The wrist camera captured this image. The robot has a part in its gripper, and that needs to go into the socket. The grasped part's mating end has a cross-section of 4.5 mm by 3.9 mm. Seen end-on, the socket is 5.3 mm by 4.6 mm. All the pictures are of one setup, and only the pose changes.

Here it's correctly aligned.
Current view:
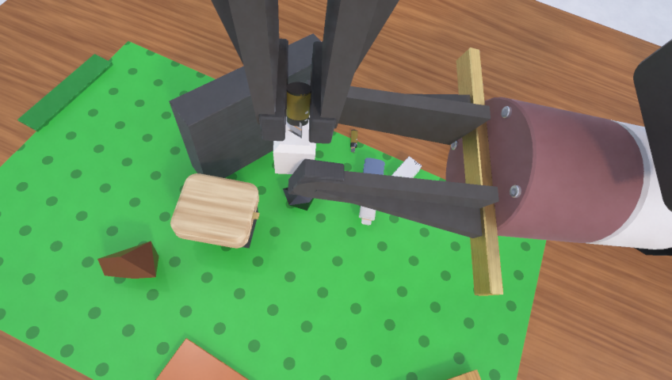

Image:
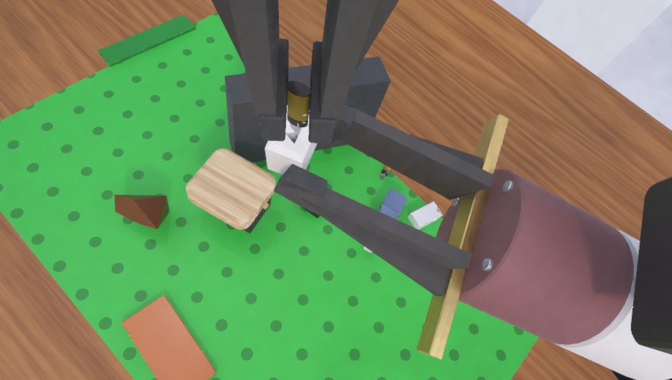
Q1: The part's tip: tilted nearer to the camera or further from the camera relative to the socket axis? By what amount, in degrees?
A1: 0°

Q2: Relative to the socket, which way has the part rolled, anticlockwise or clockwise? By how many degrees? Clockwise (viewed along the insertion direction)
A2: 1° clockwise

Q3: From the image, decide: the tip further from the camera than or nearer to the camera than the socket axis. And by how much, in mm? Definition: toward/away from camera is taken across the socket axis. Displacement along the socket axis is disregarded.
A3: 1.0 mm nearer

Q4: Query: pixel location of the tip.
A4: (297,129)

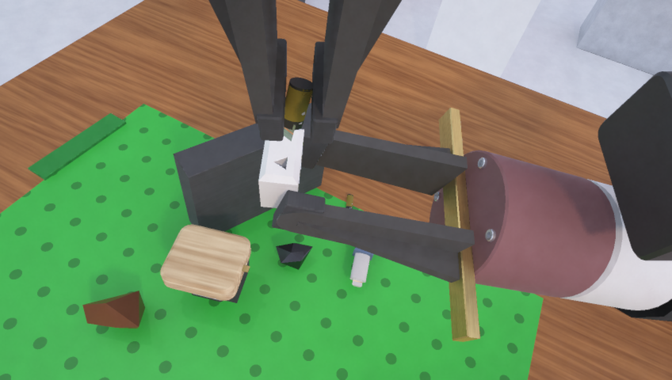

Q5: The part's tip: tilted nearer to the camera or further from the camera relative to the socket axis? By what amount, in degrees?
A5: 1° further

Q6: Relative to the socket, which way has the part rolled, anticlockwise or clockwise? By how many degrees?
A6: 2° clockwise

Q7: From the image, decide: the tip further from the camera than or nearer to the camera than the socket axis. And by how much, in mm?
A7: 1.2 mm further

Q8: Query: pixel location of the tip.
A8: (288,135)
